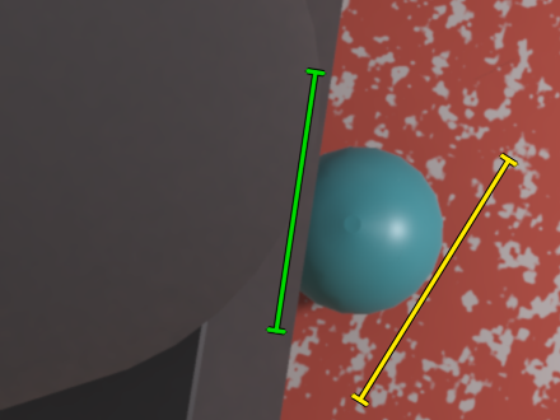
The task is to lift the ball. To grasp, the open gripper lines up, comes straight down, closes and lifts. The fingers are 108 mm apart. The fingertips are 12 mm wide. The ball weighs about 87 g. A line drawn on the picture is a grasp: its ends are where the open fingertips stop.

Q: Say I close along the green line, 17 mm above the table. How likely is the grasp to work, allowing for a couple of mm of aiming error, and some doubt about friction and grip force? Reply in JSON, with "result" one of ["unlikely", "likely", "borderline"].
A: {"result": "unlikely"}
